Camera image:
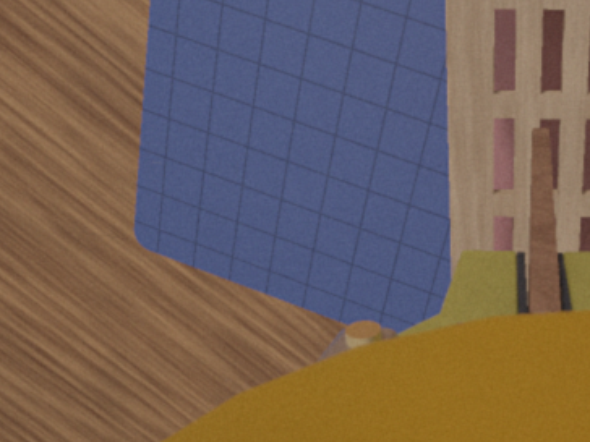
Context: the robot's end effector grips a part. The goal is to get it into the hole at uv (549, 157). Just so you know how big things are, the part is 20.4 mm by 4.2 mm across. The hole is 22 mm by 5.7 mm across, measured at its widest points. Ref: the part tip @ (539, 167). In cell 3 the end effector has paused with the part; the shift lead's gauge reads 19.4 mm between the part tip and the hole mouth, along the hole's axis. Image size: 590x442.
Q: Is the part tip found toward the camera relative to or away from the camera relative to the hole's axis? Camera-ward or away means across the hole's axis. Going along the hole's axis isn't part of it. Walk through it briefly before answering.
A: Tip at (539, 167), hole at (549, 157)
Gap along the axis ≈ 19.4 mm
Pushed straight in, it lands at (536, 145)
Its miss has a component of 14.4 px toward the camera
Scale that way ≈ 3.48 px/mm
Offset = 14.4 / 3.48 = 4.1 mm
=> toward
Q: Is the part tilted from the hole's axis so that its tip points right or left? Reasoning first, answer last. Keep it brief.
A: Tip at (539, 167)
50 mm back along its center line: (540, 251)
If it were straight, that would be at (550, 251)
The difference has a component of 9.6 px left
At about 5.3 px/mm, that's 9.6 / 5.3 = 1.8 mm
Its back end leans asin(1.8 / 50) = 2° that way, so its tip points right
=> right
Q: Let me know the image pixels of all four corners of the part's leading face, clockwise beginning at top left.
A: (532, 127), (549, 128), (546, 205), (529, 205)
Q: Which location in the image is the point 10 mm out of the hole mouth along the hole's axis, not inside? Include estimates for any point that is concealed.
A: (551, 169)
